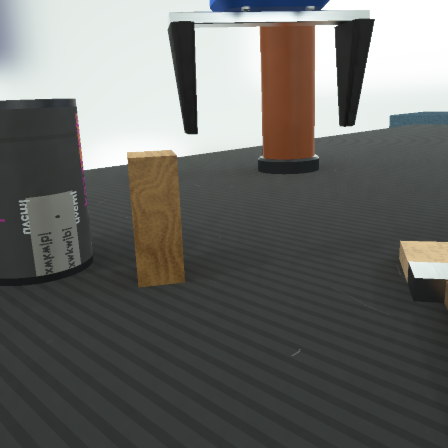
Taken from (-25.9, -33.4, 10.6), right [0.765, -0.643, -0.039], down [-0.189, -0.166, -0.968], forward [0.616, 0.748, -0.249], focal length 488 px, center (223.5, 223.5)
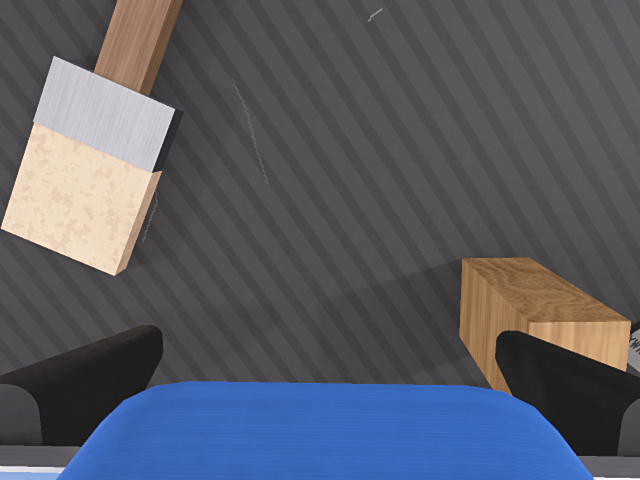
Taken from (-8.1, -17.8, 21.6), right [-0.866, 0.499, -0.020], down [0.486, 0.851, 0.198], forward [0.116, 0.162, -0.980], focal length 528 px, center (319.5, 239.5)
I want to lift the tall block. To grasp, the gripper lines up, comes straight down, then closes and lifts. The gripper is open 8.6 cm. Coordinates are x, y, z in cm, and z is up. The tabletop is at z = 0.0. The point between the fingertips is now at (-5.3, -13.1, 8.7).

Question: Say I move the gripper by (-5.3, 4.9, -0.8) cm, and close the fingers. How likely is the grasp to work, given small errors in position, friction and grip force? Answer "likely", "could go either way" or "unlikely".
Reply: unlikely

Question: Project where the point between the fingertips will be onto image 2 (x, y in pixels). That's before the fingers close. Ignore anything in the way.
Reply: (584, 390)

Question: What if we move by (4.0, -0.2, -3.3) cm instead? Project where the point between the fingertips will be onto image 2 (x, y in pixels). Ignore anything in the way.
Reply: (219, 358)

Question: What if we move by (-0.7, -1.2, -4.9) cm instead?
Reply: (329, 252)

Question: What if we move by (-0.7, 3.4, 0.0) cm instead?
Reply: (414, 436)

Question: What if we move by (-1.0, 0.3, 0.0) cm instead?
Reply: (368, 337)

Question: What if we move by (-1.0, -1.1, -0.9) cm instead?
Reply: (340, 280)

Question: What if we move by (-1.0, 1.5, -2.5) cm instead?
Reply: (381, 337)

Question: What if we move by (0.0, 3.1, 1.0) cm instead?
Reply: (389, 463)
